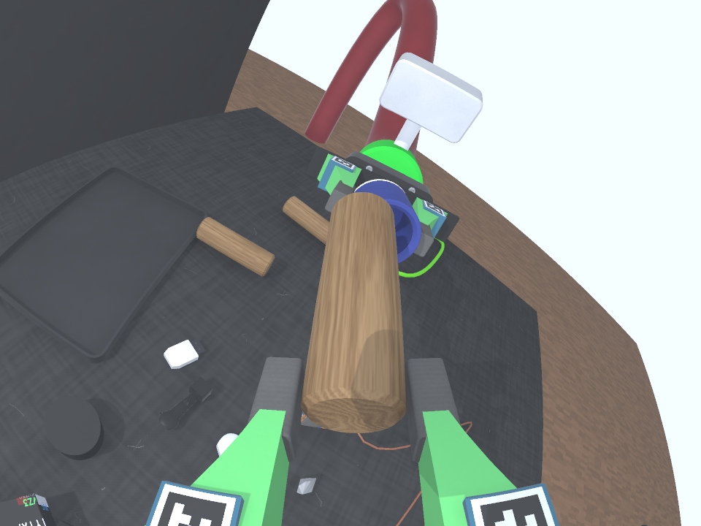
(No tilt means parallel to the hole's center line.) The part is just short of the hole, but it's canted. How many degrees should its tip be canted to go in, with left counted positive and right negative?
+6.7°
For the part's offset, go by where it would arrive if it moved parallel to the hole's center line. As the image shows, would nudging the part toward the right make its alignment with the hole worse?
No
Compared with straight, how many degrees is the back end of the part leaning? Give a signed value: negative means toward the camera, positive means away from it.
+10.7°
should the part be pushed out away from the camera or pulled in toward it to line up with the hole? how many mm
pushed out away from the camera, 16.8 mm
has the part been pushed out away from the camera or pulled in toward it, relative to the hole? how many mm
pulled in toward the camera, 16.8 mm
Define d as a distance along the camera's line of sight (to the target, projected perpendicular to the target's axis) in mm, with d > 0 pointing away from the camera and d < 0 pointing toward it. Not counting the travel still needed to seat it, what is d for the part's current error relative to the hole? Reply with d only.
-16.8
